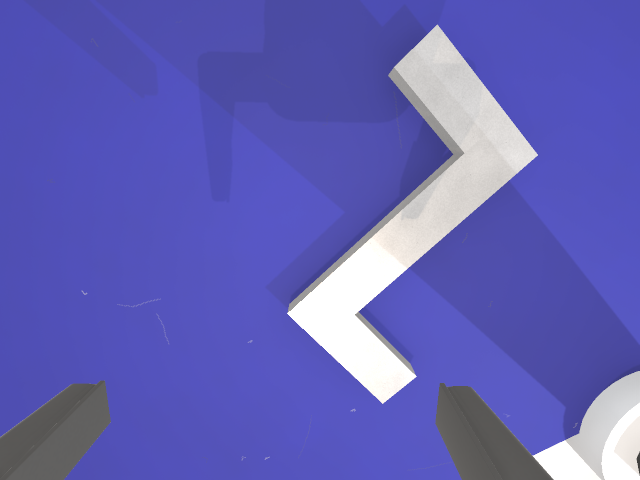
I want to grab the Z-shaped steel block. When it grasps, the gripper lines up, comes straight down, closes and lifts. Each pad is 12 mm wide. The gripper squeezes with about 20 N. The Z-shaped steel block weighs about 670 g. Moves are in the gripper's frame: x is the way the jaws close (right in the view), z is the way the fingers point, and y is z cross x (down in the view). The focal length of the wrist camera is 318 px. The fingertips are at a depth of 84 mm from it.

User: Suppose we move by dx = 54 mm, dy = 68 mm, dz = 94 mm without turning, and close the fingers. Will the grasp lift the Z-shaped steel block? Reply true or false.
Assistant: false

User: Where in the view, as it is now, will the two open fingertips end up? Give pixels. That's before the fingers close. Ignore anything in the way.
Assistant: (313, 389) and (456, 389)

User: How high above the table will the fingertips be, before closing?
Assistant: 8 mm
